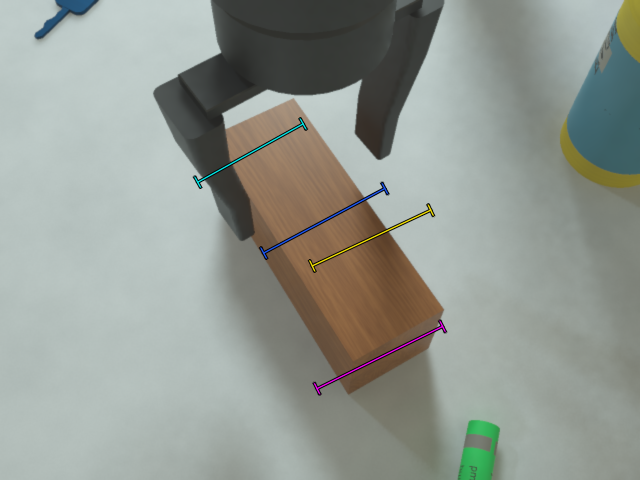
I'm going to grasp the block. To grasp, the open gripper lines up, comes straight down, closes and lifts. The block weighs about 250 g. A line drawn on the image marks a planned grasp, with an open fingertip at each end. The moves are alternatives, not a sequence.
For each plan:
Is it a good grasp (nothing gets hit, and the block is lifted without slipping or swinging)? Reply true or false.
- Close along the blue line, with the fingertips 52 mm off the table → false
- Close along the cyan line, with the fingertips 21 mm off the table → true
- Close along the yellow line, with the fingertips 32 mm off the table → false
